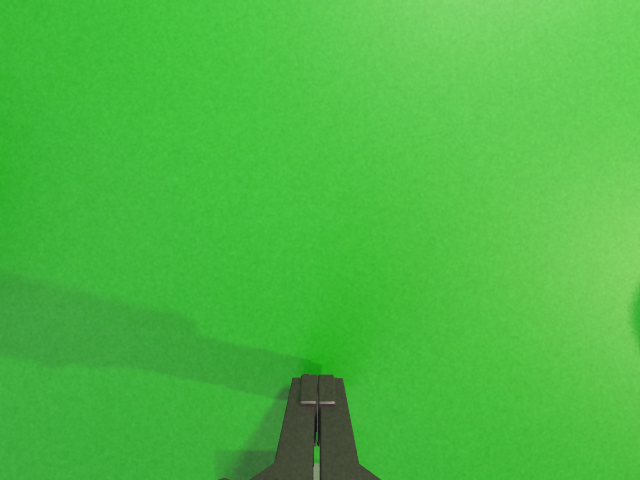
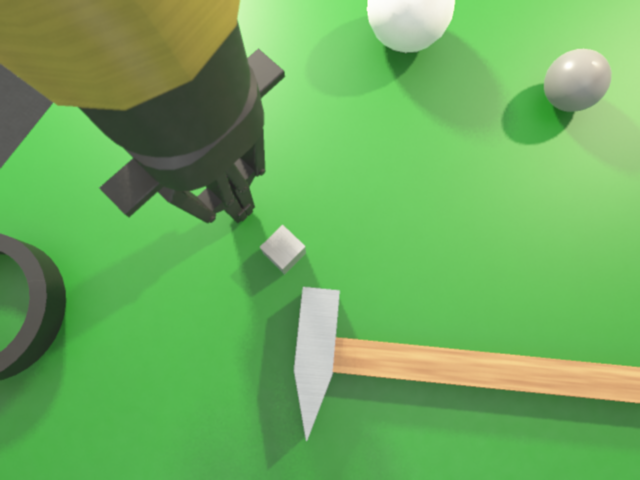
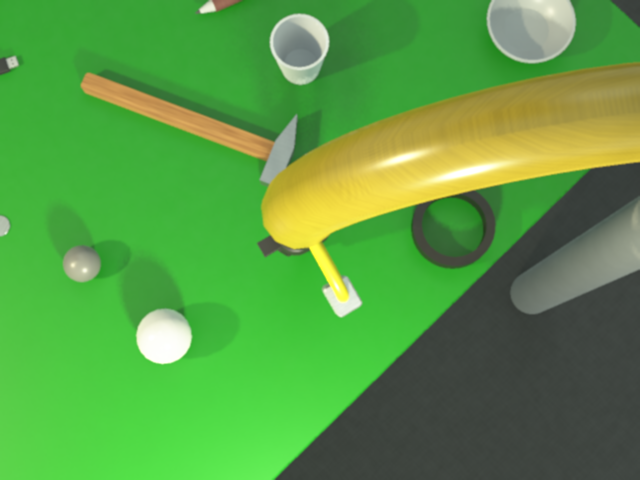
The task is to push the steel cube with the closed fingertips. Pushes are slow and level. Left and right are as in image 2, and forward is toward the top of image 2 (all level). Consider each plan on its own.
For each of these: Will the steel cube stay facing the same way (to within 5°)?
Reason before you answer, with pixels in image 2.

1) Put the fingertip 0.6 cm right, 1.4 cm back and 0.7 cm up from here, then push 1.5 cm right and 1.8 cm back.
Center of mass: (283, 250)
Path: (245, 225) to (266, 250)
Looking along the push, its line passes 1.0 cm right of the center of mass.
Pushing on the right turns it counterclockwise.
Answer: No.

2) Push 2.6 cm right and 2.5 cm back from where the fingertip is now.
Center of mass: (283, 250)
Path: (240, 209) to (276, 244)
The line of the push goes through the center of mass.
That leaves almost no lever to turn it.
Answer: Yes.

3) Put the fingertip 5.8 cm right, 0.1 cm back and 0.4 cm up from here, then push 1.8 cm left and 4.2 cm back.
Center of mass: (283, 250)
Path: (322, 208) to (296, 267)
Looking along the push, its line passes 1.3 cm left of the center of mass.
Pushing on the left turns it clockwise.
Answer: No.

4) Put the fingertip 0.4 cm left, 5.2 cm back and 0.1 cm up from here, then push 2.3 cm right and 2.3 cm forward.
Center of mass: (283, 250)
Path: (231, 282) to (266, 249)
Looking along the push, its line passes 0.9 cm left of the center of mass.
Pushing on the left turns it clockwise.
Answer: No.
